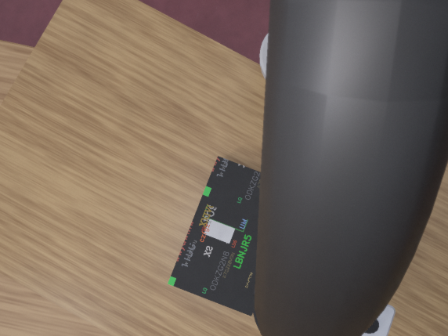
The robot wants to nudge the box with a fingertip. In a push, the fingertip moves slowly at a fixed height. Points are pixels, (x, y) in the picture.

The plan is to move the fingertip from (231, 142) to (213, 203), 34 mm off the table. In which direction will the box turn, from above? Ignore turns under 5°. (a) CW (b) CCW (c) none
b
